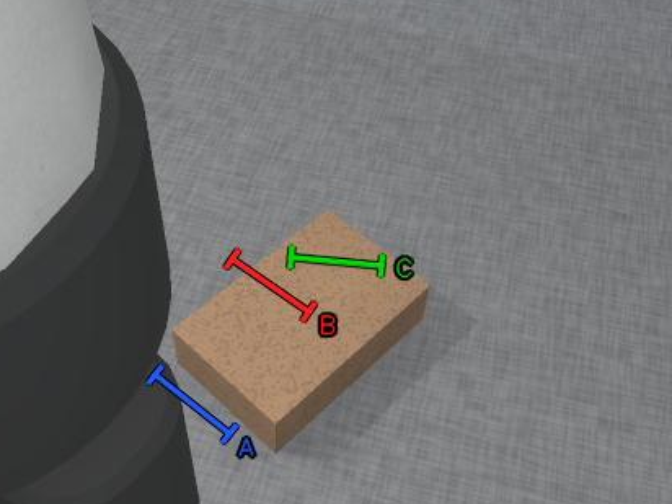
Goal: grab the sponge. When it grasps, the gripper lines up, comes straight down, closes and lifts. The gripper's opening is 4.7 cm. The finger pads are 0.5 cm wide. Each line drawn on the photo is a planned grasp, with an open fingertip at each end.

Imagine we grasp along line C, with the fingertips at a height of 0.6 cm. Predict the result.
It slips out as the fingers close.
